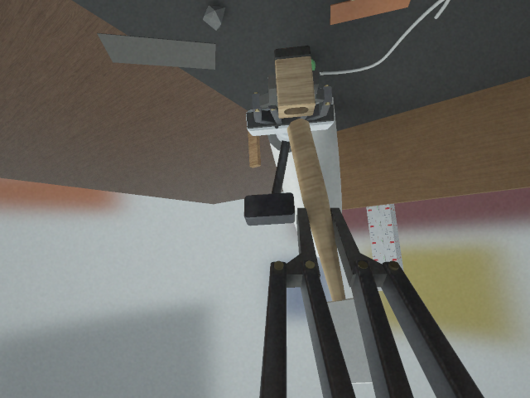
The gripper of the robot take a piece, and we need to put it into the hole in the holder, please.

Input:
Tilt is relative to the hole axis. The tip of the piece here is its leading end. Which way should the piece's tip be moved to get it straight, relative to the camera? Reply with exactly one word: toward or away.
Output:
toward
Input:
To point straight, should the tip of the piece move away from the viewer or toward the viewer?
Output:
toward
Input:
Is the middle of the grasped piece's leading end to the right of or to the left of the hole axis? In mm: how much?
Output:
0 mm
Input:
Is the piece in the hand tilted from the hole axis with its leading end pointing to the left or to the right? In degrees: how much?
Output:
7° left
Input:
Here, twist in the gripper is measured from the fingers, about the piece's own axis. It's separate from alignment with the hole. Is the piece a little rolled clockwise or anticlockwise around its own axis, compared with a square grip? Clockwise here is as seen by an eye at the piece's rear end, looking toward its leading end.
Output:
Anticlockwise
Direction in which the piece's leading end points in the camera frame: [-0.15, -0.92, 0.37]
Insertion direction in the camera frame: [-0.06, -0.99, 0.15]
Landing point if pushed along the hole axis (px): (296, 112)
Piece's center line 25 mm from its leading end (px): (303, 150)
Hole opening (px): (296, 111)
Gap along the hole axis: 8 mm
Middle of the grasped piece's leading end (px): (296, 122)
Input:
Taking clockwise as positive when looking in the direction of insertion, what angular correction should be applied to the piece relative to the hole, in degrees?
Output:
19°
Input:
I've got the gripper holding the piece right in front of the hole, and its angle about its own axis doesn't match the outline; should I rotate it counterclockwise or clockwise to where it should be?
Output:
Rotate it 19° clockwise.
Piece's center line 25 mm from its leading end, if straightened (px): (299, 154)
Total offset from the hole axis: 2 mm
